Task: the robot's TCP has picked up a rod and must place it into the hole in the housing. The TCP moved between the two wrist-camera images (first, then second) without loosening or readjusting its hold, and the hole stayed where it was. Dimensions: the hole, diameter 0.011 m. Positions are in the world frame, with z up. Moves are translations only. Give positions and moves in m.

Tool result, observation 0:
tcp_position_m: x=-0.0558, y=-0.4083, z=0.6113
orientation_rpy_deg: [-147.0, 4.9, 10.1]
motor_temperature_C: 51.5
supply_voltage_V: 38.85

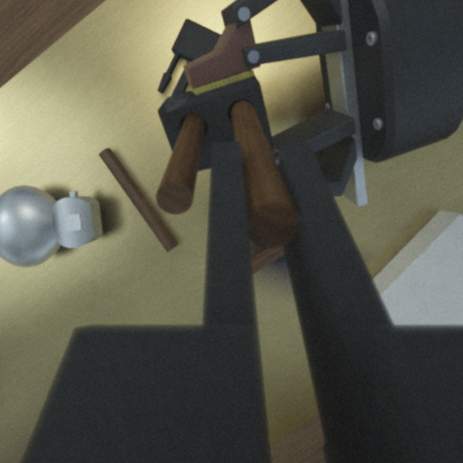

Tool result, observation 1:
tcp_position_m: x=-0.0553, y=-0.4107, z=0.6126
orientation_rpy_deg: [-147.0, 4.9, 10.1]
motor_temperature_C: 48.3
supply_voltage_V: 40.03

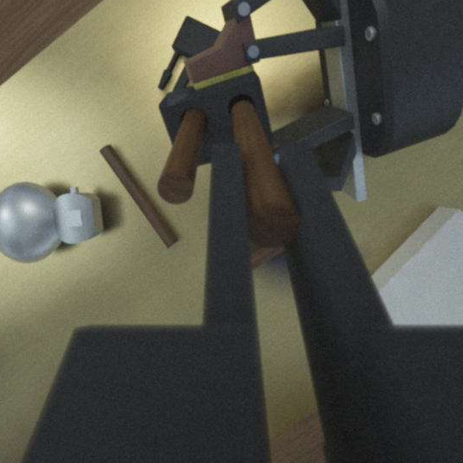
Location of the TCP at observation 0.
x=-0.0558, y=-0.4083, z=0.6113
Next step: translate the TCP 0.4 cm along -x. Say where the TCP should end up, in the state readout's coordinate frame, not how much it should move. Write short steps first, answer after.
Now at x=-0.0553, y=-0.4107, z=0.6126
Move by x=-0.0040, y=0.0000, z=0.0000
x: -0.0553 - 0.0040 = -0.0593
y: -0.4107 + 0.0000 = -0.4107
z: 0.6126 + 0.0000 = 0.6126
Final answer: x=-0.0593, y=-0.4107, z=0.6126
